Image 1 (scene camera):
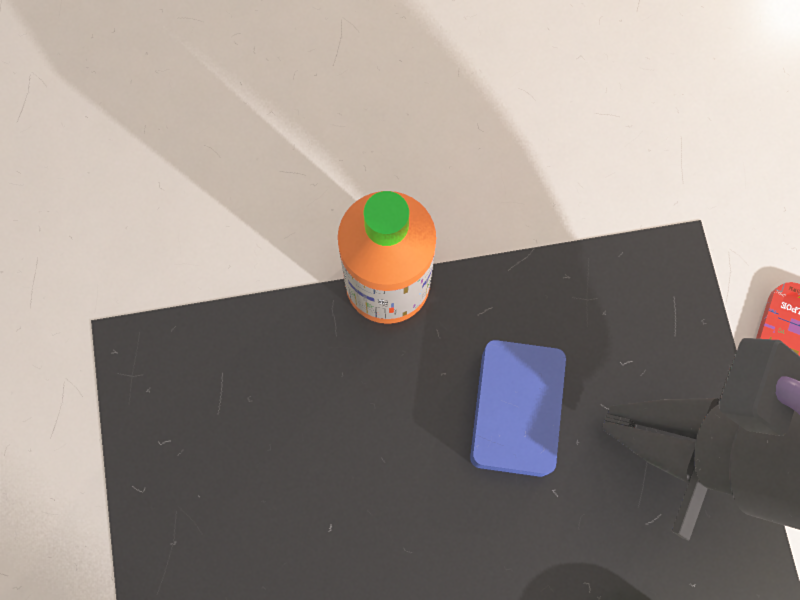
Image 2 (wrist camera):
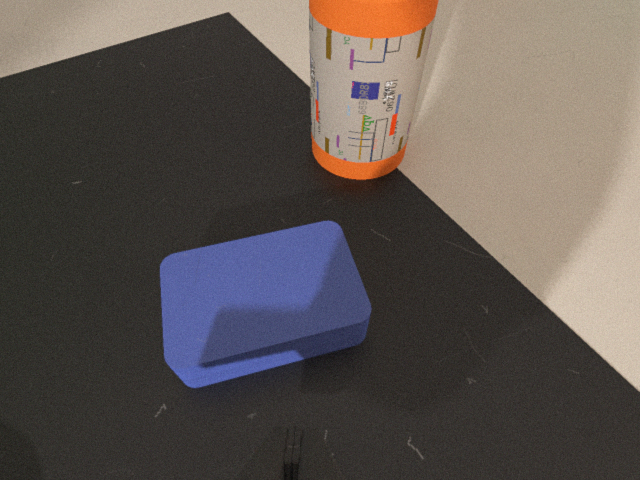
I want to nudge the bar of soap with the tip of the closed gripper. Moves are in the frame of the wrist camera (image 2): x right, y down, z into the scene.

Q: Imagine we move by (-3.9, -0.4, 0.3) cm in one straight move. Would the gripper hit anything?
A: No.

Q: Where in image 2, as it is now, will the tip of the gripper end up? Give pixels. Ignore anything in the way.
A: (196, 425)

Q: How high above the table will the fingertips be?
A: 1.9 cm

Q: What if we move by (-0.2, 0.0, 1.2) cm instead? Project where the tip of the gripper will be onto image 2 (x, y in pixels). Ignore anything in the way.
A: (292, 423)

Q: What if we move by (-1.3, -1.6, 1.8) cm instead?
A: (269, 380)

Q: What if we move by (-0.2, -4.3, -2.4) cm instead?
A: (285, 342)
